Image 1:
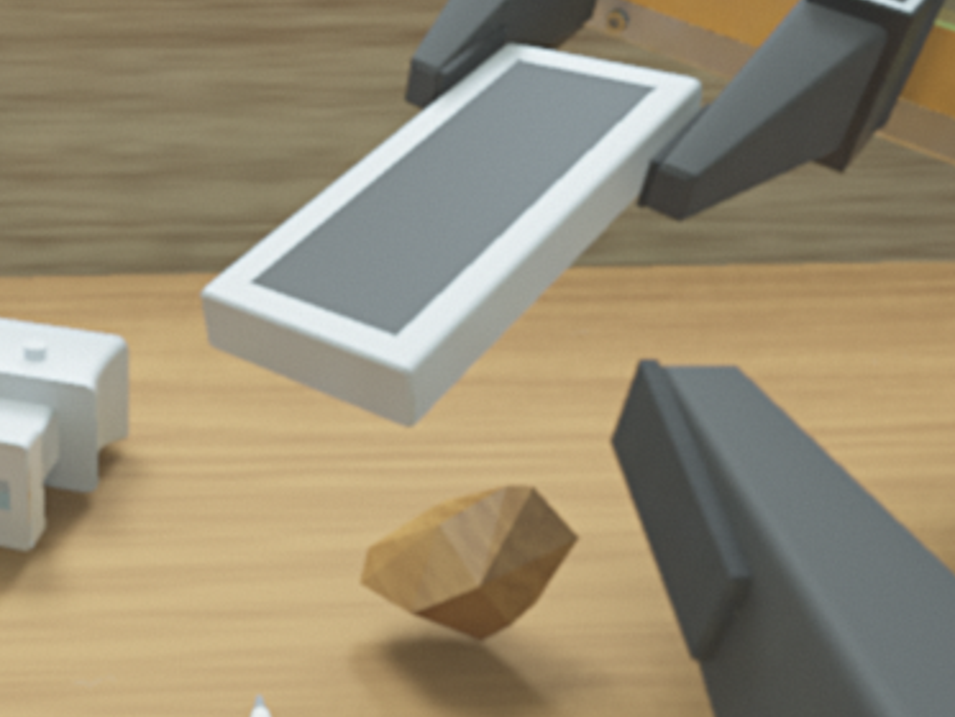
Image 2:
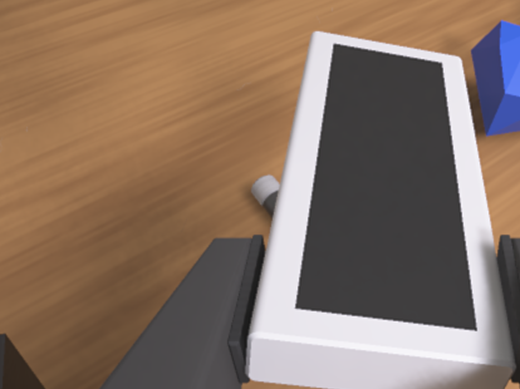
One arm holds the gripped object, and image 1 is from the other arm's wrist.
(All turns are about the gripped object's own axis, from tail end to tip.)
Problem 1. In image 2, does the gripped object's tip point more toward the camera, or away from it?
away

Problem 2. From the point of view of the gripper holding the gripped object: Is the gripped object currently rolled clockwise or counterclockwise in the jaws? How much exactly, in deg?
clockwise, 11°

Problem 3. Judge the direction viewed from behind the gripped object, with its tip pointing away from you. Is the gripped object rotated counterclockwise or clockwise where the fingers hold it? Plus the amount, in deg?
clockwise, 11°
